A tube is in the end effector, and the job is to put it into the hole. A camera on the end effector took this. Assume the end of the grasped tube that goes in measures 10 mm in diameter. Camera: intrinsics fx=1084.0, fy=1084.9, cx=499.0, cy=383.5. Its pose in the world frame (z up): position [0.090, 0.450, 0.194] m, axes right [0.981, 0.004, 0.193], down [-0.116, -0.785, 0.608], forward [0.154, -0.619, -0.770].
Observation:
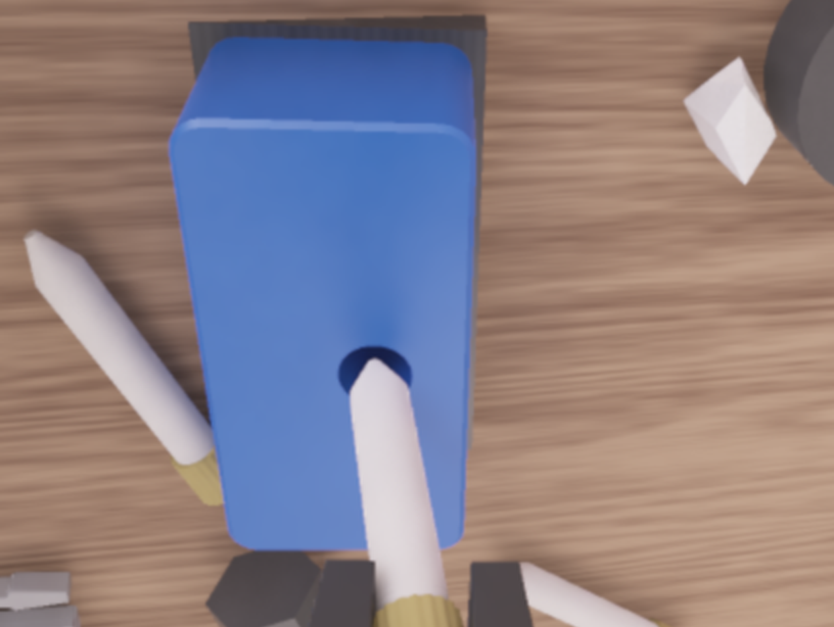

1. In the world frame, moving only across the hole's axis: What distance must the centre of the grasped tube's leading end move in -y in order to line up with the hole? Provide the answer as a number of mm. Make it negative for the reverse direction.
2.5
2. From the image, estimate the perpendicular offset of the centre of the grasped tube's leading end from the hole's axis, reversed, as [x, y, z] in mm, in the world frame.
[-0.1, -2.5, 0.0]
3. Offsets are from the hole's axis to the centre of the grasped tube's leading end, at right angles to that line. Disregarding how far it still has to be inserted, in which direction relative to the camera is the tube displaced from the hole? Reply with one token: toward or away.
toward
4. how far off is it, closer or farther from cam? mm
closer, 2.5 mm
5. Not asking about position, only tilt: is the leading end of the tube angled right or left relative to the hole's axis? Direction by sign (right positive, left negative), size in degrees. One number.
-8
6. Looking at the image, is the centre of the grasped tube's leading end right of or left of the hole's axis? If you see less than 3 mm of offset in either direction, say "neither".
neither
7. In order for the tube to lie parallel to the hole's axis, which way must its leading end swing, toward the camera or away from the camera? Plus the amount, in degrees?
toward, 1 deg
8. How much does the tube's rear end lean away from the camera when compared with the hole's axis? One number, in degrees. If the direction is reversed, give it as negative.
-1
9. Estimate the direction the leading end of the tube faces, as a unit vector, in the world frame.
[0.01, -0.01, -1.00]
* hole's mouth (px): (375, 375)
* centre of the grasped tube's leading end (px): (374, 365)
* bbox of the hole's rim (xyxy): [337, 345, 412, 404]
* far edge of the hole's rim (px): (372, 404)
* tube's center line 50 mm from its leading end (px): (407, 573)
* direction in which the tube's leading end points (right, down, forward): [-0.18, -0.60, 0.78]
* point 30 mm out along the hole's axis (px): (365, 492)
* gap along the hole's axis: 0.3 mm
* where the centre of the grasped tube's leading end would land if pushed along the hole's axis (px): (374, 364)
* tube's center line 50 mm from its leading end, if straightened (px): (355, 579)
